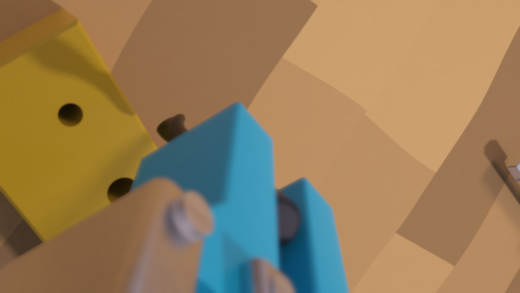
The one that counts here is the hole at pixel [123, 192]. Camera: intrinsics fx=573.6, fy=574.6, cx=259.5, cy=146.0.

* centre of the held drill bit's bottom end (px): [170, 124]
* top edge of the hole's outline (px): [122, 177]
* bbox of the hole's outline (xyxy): [107, 177, 139, 207]
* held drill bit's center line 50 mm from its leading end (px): [229, 180]
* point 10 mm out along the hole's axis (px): [131, 206]
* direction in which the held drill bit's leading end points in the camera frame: [-0.36, -0.24, 0.90]
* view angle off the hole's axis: 26 degrees
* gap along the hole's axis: 7 mm
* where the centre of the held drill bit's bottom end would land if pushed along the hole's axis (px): [163, 117]
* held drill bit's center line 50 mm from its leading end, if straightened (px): [248, 196]

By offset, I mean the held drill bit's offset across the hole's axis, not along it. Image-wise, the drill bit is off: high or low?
High

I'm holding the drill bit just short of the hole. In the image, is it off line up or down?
up

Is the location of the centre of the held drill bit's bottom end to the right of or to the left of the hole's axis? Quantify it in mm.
right, 13 mm

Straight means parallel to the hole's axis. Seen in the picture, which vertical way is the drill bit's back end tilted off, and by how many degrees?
Up, 4°

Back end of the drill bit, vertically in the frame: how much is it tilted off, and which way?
4°, up

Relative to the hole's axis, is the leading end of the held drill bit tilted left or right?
right
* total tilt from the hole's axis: 6 degrees
